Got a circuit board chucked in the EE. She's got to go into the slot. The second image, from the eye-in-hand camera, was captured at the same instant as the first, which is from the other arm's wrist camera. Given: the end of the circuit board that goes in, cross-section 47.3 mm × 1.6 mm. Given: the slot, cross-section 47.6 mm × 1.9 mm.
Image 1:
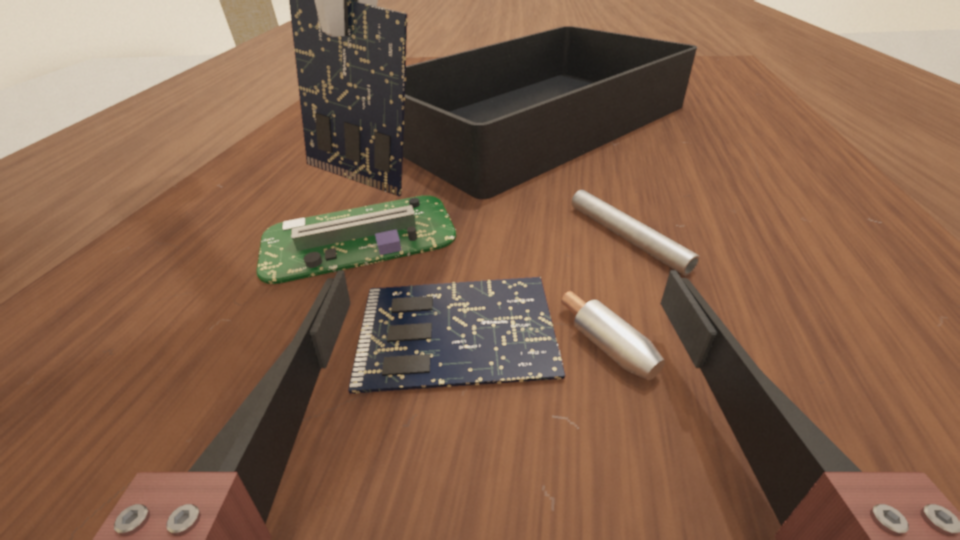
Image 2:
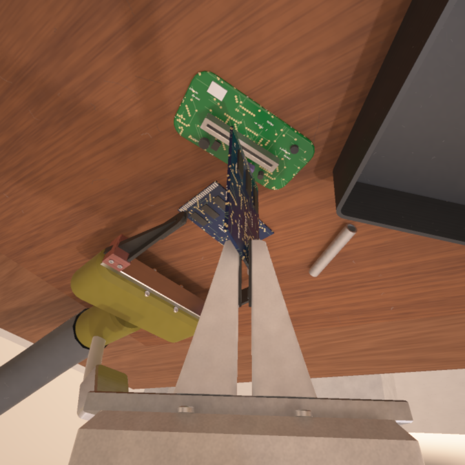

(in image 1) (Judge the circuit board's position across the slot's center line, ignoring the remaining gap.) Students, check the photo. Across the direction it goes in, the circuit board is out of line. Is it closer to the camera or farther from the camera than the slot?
Farther
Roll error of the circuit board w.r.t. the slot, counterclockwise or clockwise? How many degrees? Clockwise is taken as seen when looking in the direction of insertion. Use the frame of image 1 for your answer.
clockwise, 41°
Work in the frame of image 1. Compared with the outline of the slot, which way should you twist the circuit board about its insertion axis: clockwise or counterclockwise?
Twist it counterclockwise.
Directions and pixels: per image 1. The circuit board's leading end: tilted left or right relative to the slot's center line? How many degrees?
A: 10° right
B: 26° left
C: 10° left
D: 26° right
C
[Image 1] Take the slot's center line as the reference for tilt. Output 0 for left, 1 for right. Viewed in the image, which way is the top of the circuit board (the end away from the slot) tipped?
1
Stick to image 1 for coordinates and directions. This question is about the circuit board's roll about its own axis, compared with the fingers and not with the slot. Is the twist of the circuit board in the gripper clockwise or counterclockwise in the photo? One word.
counterclockwise
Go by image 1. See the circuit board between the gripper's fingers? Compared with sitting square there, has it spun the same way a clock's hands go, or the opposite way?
It has spun the opposite way to a clock's hands, by 18°.
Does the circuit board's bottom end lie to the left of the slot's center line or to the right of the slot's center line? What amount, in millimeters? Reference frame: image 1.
right, 4.0 mm
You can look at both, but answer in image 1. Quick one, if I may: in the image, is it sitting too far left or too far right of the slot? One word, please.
right
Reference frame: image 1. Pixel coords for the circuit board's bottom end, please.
[352, 179]
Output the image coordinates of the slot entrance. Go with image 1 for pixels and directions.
[354, 220]
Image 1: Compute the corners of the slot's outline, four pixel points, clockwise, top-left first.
[299, 230], [406, 209], [406, 211], [299, 232]
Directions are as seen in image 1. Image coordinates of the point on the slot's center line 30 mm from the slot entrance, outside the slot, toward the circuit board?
[337, 157]
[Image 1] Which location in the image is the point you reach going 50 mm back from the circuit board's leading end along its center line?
[347, 53]
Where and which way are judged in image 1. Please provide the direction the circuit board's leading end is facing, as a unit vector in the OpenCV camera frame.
[-0.13, 0.78, 0.61]
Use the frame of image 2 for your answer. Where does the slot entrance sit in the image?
[240, 146]
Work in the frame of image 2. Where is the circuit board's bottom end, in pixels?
[245, 160]
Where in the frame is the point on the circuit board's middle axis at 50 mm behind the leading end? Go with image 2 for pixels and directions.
[244, 230]
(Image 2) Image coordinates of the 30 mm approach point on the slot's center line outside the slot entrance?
[232, 175]
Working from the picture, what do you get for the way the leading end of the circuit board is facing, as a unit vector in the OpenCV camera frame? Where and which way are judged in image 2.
[0.03, -0.80, 0.59]
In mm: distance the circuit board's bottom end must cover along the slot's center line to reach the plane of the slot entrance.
17.3 mm
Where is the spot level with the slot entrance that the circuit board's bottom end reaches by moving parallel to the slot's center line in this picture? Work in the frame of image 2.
[249, 144]
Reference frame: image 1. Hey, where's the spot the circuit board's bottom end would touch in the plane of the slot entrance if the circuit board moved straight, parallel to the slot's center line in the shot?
[361, 214]
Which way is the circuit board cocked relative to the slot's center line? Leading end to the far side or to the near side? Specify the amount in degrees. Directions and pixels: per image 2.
near side, 5°
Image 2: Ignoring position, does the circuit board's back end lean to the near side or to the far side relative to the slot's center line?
far side
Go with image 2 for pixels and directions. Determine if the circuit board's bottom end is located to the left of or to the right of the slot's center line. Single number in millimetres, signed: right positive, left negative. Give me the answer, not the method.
5.0
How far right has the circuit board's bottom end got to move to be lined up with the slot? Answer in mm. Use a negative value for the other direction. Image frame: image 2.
-5.0
